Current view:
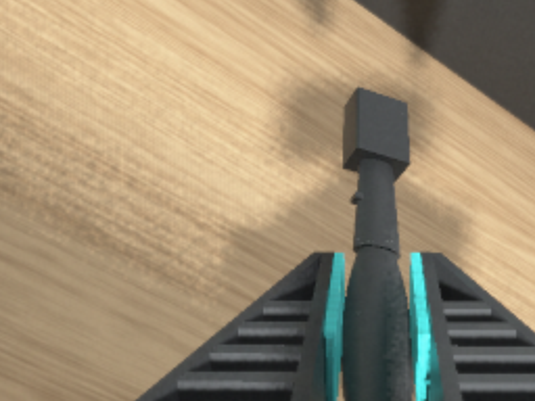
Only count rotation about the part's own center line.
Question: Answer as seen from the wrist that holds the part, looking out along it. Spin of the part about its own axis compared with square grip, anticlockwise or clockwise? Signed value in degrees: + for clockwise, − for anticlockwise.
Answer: +26
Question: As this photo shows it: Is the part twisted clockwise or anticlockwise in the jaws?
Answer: clockwise
